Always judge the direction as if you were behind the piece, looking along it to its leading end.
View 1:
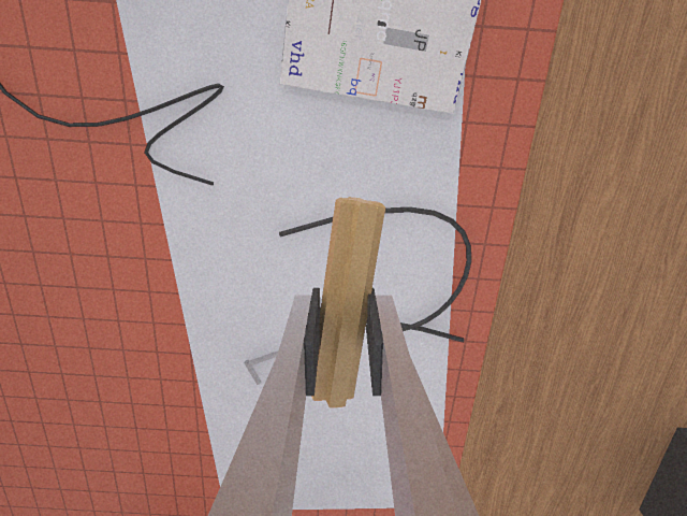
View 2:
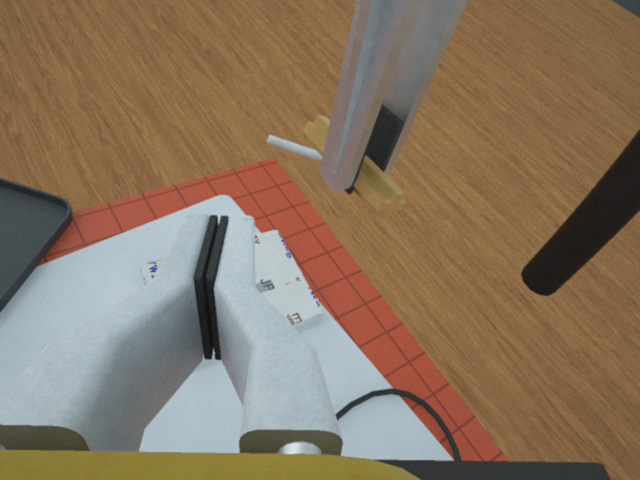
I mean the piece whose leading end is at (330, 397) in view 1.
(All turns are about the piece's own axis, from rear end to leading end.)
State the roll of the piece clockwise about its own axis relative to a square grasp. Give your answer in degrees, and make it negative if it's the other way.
-17
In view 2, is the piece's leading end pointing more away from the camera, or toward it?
Toward
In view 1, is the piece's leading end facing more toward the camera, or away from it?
Away
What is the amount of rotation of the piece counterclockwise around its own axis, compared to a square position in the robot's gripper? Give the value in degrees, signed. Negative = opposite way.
17
